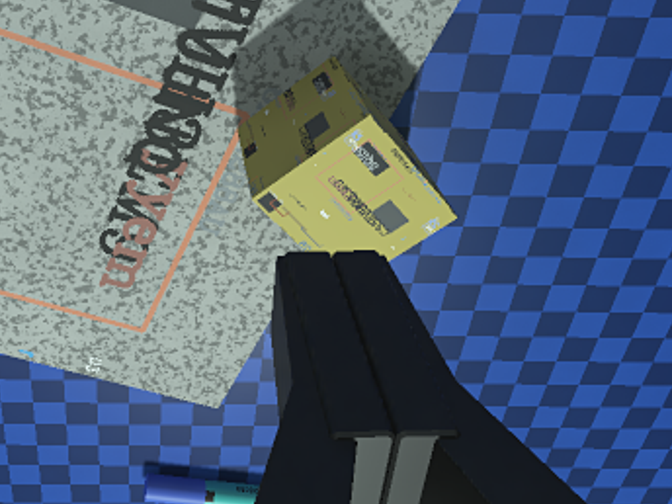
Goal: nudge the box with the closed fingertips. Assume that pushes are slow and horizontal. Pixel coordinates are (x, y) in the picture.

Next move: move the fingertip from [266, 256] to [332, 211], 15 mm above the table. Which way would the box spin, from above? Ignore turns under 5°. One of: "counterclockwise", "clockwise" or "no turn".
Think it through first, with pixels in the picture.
In the picture, it goes mostly right.
The center of mass is at [338, 168]. Projected to the push's height, it's at [330, 151].
The push's line passes below the center of mass.
Pushing right, below the center of mass, turns it counterclockwise.
Answer: counterclockwise
